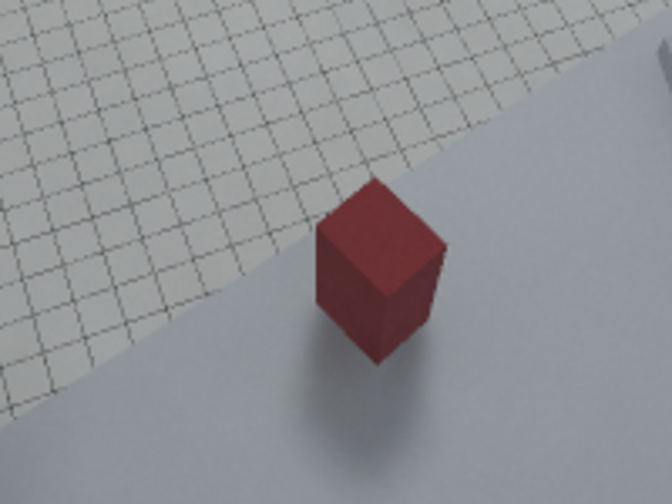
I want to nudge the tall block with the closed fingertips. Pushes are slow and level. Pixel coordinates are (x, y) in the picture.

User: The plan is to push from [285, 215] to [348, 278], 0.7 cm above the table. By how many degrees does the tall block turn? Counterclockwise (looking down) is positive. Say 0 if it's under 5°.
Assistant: 0
